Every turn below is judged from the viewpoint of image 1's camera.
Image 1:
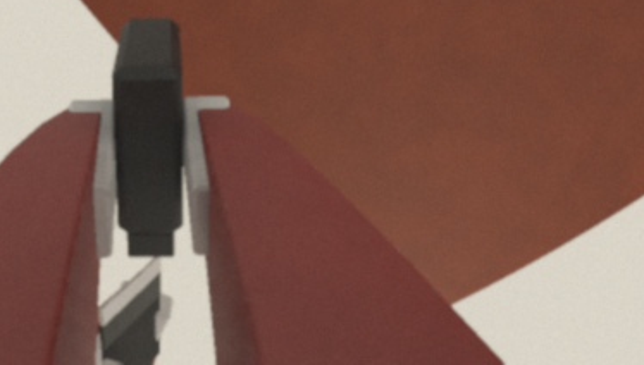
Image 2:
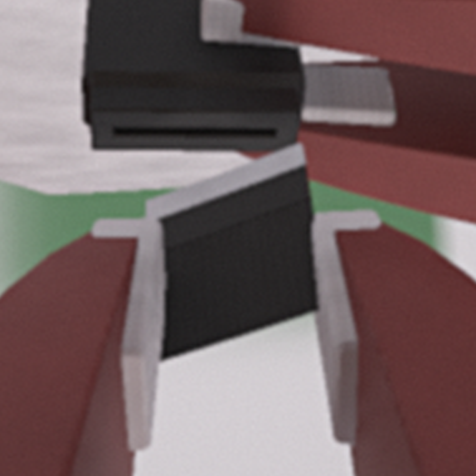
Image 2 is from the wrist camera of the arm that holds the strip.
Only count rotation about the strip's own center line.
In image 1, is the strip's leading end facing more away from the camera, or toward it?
Toward
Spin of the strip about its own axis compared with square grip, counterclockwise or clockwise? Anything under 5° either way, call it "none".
Clockwise
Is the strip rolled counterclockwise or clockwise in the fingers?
Clockwise
